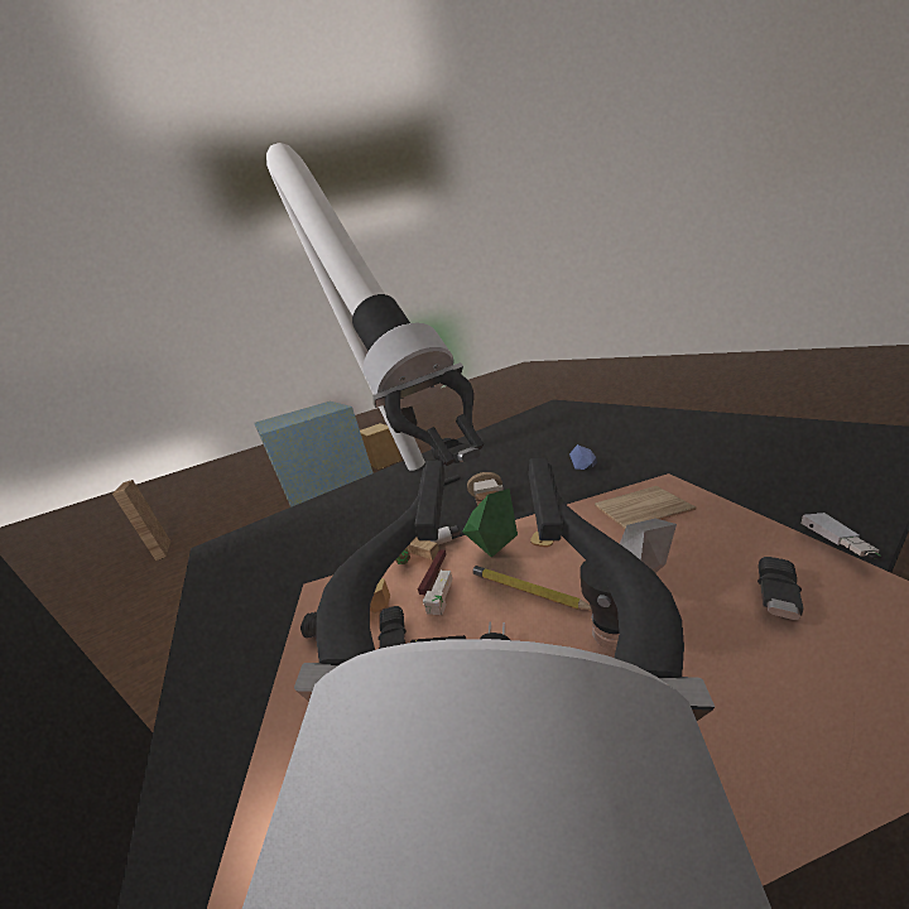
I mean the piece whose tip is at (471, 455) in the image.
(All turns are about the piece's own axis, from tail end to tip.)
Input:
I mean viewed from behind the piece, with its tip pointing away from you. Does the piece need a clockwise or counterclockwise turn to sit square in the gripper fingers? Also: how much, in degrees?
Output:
4.7° clockwise
